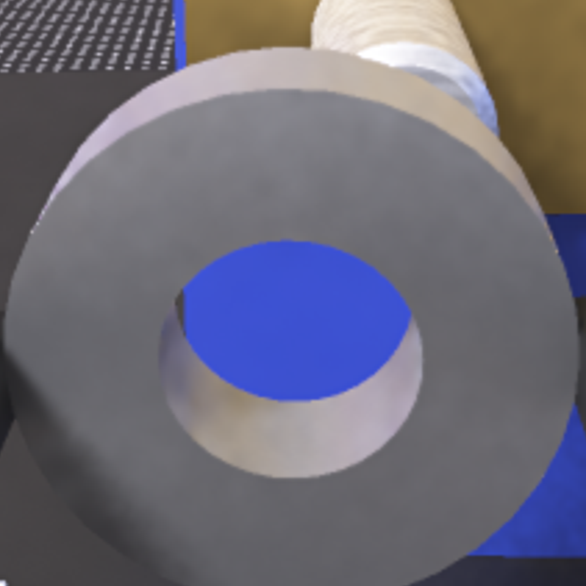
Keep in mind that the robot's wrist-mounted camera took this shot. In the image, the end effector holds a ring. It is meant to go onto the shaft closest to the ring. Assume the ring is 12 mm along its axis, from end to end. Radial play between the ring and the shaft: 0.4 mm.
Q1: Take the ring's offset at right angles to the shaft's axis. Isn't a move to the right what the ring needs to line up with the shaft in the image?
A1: Yes
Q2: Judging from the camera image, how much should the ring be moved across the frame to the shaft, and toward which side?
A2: 12 mm toward the right
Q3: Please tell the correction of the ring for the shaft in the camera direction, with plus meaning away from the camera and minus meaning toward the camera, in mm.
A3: -5 mm
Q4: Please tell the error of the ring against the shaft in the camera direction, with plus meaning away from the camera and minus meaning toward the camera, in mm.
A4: +5 mm
